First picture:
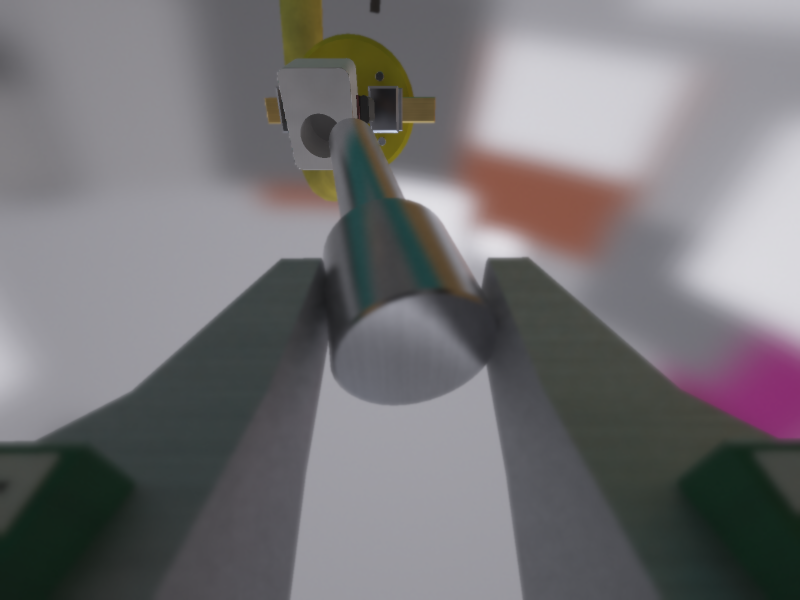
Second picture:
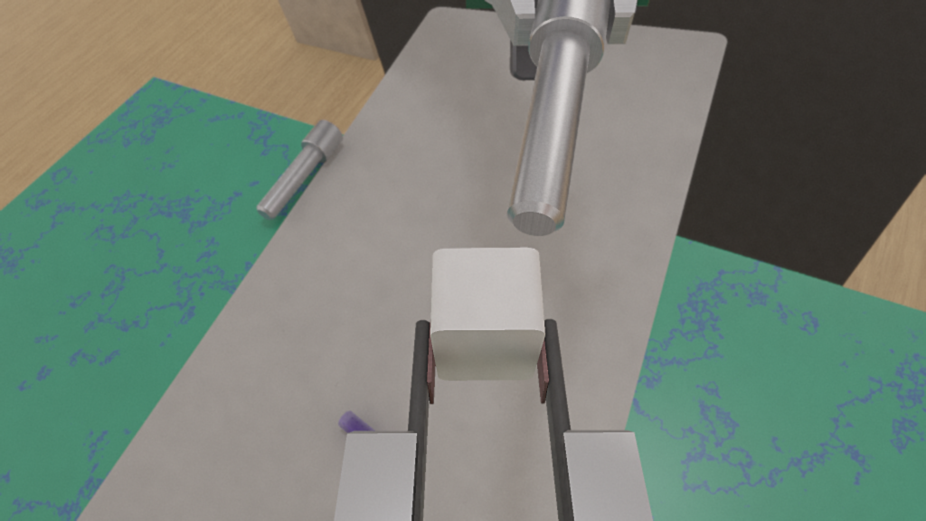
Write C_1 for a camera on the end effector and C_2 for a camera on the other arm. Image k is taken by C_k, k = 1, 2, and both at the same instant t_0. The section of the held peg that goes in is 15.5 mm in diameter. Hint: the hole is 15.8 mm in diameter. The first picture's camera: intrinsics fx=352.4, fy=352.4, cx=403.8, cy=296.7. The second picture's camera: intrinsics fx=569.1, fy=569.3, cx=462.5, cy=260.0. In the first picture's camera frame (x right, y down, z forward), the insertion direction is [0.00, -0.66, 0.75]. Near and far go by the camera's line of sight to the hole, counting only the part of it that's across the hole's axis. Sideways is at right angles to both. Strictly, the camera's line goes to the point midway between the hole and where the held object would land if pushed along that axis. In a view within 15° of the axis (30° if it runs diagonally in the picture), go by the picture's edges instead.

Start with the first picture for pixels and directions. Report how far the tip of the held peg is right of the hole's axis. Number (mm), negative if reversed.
9.8
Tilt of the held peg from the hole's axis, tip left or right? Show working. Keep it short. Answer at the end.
Tip at [352, 141]
50 mm back along its center line: [374, 212]
If it were straight, that would be at [327, 214]
The difference has a component of 40.3 px right
At about 4.49 px/mm, that's 40.3 / 4.49 = 9.0 mm
Its rear end leans asin(9.0 / 50) = 10° that way, so its tip points left
Answer: left
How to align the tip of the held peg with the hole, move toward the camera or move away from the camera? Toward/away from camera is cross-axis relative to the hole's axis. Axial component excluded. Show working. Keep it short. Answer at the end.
The first picture: tip at [352, 141], hole at [321, 136]
The second picture: tip at [534, 224], hole at [484, 273]
Let g be the gap along the axis, d the offset away from the first picture's camera, and s the offset to the right in the first picture
s ≈ 9.8 mm
In the first picture it looks -4.3 mm out along the axis: 0.35 g + 0.93 d - 0.09 s = -4.3
In the second picture it looks 12.8 mm out along the axis: 0.88 g + 0.41 d + 0.23 s = 12.8
Solving: g = 16.6 mm, d = -9.9 mm
Answer: away
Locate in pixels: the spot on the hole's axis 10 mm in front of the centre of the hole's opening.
[316, 145]
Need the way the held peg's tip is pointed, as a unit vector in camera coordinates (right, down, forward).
[-0.21, -0.65, 0.73]
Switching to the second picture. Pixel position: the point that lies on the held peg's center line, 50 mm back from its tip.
[558, 89]
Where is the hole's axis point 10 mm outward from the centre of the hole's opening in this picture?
[483, 238]
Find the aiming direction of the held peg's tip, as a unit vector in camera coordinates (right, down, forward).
[-0.21, 0.86, -0.47]
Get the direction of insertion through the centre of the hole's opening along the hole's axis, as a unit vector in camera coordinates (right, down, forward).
[0.00, 0.87, -0.49]
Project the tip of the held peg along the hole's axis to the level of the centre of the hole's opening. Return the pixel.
[538, 279]
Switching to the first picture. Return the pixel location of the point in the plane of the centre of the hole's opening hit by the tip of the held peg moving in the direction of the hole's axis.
[357, 126]
